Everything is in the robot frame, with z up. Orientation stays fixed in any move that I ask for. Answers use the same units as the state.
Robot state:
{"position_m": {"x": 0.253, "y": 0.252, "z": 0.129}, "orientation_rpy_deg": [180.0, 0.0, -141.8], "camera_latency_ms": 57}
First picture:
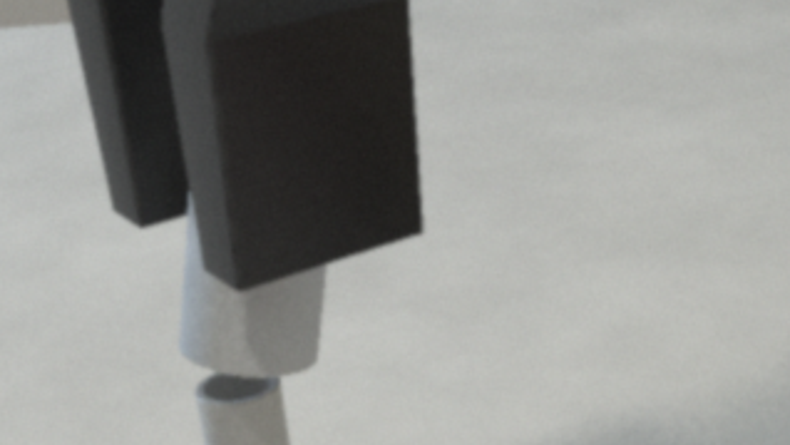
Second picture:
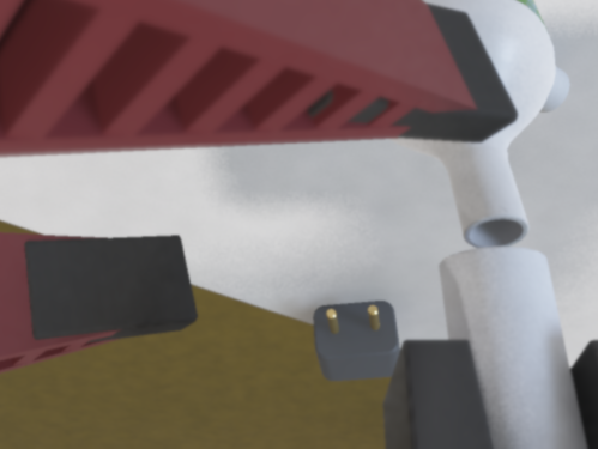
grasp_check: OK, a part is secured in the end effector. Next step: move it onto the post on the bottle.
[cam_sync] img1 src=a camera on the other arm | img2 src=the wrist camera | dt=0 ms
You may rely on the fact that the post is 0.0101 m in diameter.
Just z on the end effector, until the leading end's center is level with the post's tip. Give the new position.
{"x": 0.253, "y": 0.252, "z": 0.125}

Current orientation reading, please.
[180.0, 0.0, -141.8]
